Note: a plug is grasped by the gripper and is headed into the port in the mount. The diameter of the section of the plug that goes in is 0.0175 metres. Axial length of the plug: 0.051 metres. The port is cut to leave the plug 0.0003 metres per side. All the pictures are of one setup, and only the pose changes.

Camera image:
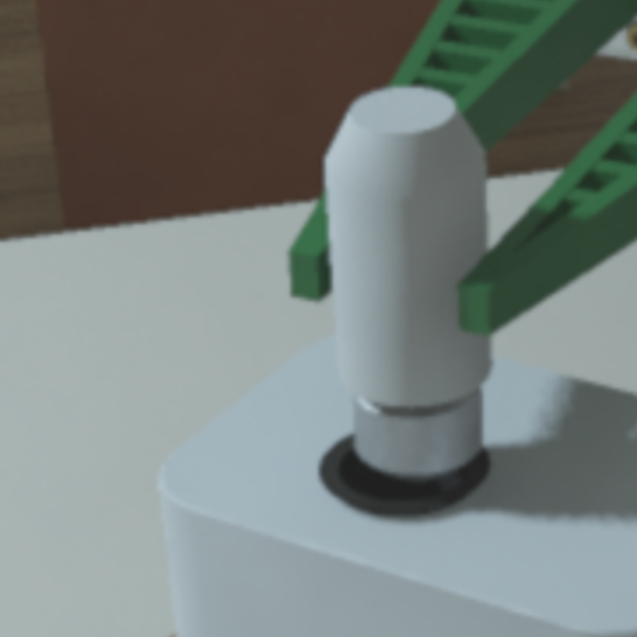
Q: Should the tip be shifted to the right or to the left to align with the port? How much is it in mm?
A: 2.2 mm left

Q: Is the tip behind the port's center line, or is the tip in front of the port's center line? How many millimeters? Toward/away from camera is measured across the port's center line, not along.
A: 0.8 mm in front

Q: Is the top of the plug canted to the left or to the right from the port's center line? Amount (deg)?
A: 0°
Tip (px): [420, 456]
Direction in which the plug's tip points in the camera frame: [0.07, 0.81, 0.58]
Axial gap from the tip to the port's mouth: 1.8 mm

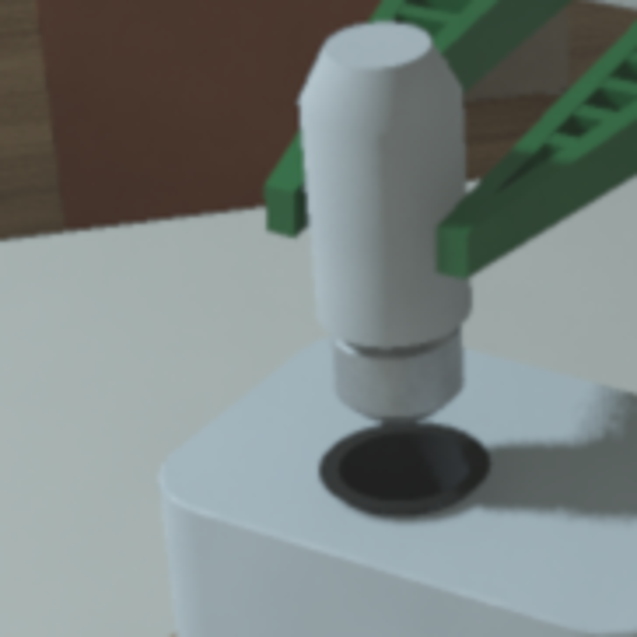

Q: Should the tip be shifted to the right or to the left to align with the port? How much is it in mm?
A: 0.0 mm

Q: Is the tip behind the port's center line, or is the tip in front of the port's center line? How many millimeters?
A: 0.2 mm in front

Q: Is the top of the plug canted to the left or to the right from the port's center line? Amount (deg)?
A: 0°
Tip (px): [400, 400]
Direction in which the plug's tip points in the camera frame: [0.08, 0.81, 0.58]
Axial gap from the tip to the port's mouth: 10.5 mm

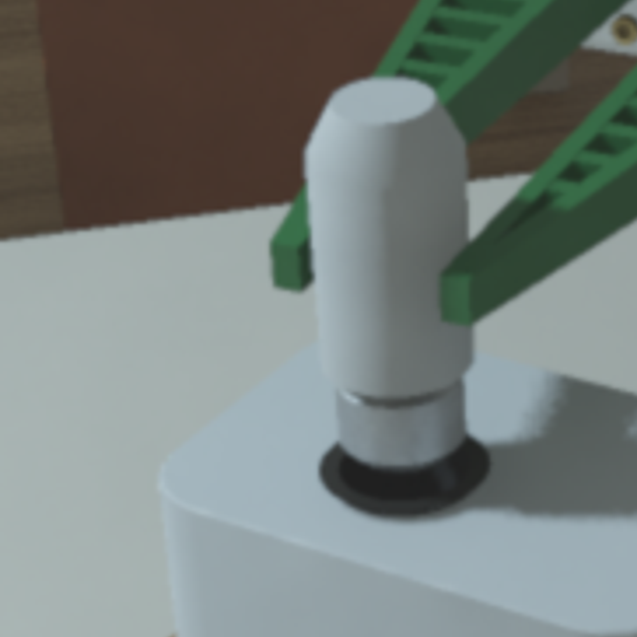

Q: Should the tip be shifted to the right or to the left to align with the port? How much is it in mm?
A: 0.0 mm

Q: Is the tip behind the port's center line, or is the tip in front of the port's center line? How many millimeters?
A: 0.0 mm

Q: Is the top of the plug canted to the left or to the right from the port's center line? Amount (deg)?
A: 0°
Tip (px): [403, 448]
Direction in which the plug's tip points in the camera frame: [0.07, 0.81, 0.58]
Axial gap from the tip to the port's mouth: 2.8 mm

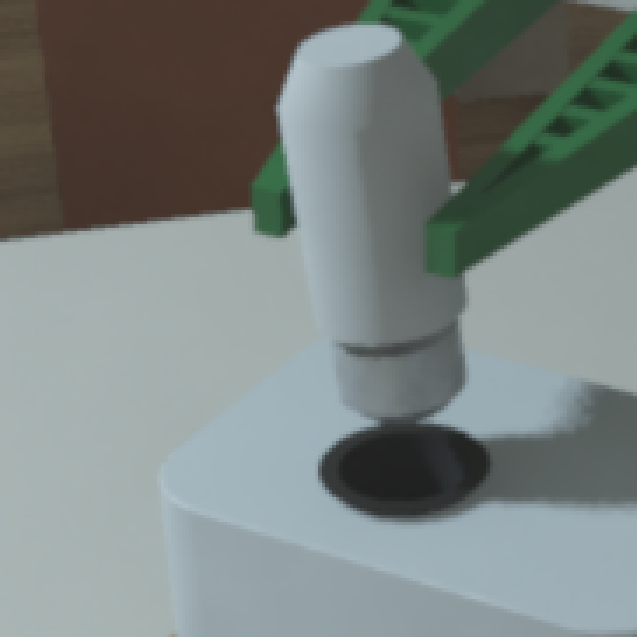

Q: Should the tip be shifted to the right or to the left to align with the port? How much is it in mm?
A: 0.8 mm left

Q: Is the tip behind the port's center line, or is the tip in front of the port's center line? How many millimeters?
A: 1.7 mm behind

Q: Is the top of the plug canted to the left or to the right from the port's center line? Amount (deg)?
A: 5° left
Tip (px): [406, 401]
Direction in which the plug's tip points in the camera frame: [0.16, 0.83, 0.54]
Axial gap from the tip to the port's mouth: 9.1 mm

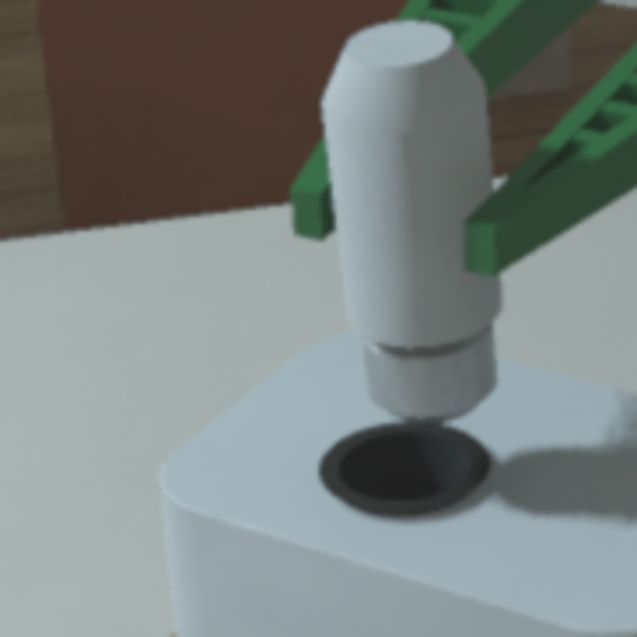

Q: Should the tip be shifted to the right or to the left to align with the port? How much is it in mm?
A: 4.5 mm left

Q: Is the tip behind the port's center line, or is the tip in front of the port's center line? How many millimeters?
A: 1.9 mm in front

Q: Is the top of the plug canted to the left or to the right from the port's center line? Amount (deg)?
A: 2° left
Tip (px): [434, 400]
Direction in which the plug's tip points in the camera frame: [0.11, 0.81, 0.57]
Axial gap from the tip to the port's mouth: 11.1 mm

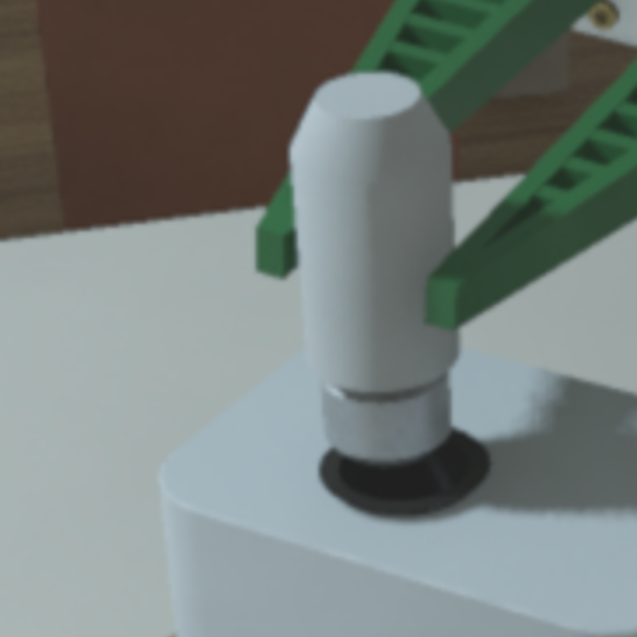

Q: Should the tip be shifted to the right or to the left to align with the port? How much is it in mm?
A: 1.9 mm right

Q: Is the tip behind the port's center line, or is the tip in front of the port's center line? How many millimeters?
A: 1.1 mm behind

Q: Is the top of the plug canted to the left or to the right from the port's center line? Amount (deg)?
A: 0°
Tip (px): [389, 442]
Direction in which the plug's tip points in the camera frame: [0.07, 0.81, 0.58]
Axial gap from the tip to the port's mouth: 3.1 mm

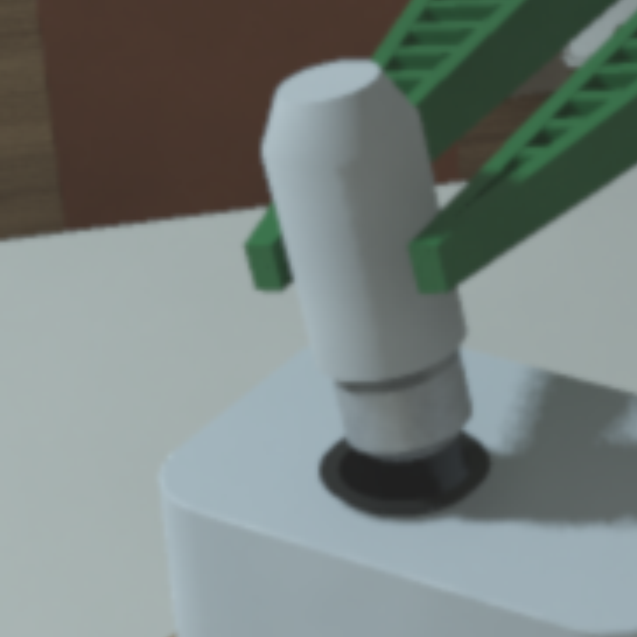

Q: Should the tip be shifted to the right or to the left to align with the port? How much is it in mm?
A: 1.5 mm left

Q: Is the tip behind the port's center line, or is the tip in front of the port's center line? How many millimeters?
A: 3.3 mm in front

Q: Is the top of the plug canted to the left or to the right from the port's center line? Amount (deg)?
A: 9° left
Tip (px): [413, 439]
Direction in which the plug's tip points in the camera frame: [0.23, 0.84, 0.49]
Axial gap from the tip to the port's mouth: 6.2 mm

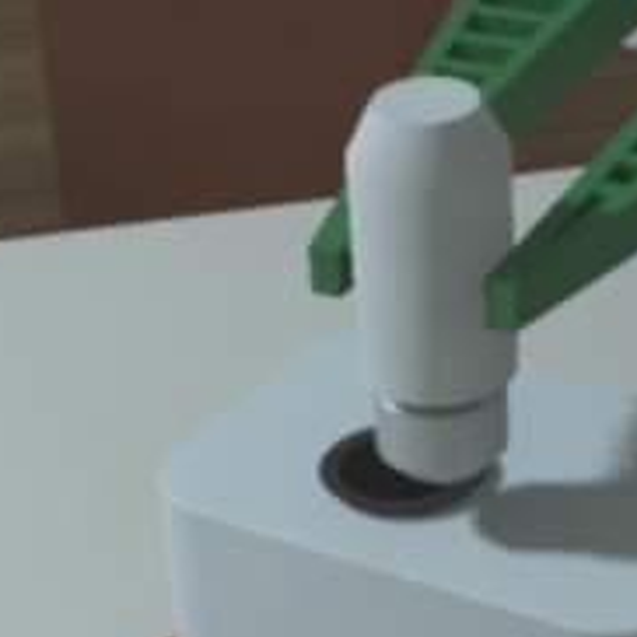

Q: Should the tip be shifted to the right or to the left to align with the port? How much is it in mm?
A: 5.4 mm left

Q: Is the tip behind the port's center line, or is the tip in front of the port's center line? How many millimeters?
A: 10.9 mm in front

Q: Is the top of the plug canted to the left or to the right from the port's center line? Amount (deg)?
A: 0°
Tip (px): [444, 457]
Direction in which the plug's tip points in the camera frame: [0.07, 0.81, 0.58]
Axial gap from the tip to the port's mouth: 7.6 mm
